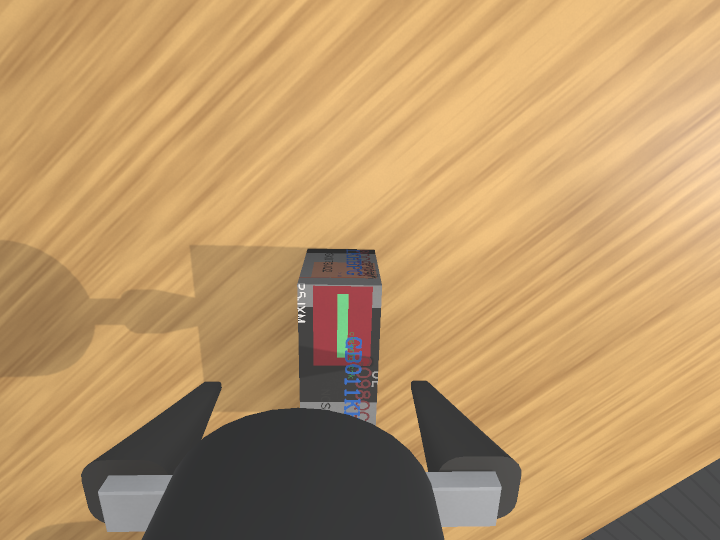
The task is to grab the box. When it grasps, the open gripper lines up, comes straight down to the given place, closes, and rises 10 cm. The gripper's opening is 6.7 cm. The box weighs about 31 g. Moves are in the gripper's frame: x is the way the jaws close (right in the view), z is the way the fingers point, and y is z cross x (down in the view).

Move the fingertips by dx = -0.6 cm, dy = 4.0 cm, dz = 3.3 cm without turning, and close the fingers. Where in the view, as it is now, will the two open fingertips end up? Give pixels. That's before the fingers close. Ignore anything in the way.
[234, 419] and [382, 418]

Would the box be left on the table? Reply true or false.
false
